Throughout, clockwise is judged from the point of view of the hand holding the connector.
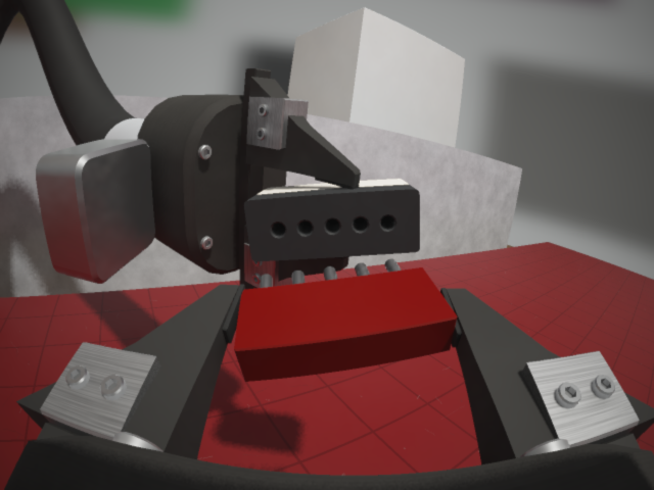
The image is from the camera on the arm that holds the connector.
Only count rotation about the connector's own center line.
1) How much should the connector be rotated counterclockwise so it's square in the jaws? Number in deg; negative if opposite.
-3

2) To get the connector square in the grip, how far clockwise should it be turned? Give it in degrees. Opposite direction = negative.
3
